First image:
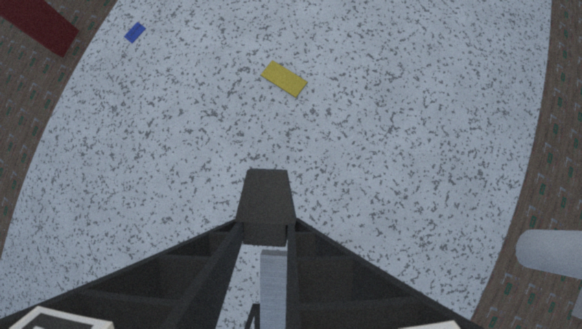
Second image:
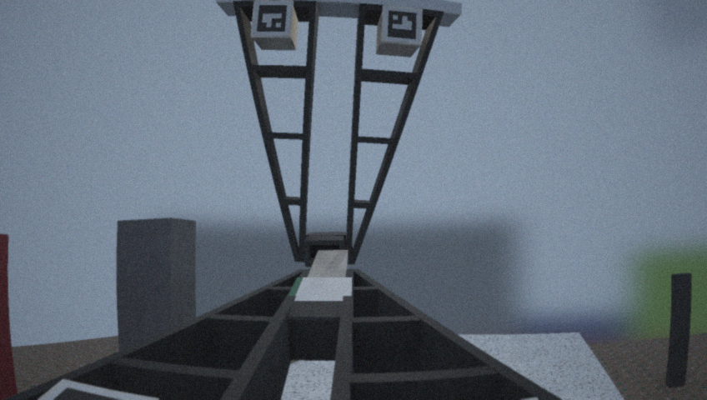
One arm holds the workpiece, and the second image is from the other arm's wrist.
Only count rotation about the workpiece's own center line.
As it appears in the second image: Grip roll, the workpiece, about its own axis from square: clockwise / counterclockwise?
Counterclockwise
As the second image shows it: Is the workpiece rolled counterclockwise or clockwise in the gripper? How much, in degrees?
3.9° counterclockwise
